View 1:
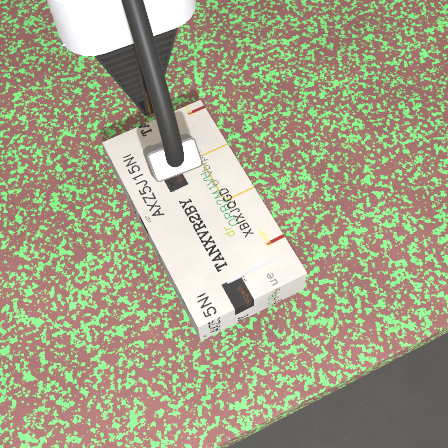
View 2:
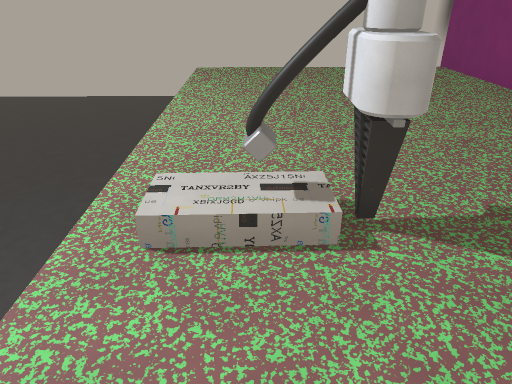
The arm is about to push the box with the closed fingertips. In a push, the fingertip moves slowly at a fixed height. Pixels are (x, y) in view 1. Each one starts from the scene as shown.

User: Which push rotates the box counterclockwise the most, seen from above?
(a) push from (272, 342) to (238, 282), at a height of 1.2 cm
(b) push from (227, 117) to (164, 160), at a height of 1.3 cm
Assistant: (b)

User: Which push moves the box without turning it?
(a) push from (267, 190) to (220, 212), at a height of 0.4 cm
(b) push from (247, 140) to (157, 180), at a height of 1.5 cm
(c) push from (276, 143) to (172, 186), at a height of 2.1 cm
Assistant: (a)

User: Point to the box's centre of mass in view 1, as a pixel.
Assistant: (200, 214)

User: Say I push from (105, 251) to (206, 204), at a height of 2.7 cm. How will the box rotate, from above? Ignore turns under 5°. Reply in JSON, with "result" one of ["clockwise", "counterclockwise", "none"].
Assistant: {"result": "none"}

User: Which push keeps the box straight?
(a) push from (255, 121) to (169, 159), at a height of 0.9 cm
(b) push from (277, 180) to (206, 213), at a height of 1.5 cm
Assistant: (b)

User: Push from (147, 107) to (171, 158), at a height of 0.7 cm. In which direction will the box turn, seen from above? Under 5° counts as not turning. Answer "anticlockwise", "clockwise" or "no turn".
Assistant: no turn

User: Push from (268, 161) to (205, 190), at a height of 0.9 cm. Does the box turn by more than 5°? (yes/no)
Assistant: yes

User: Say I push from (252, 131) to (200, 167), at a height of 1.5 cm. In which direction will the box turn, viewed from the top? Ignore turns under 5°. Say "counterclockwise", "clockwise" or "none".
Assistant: counterclockwise
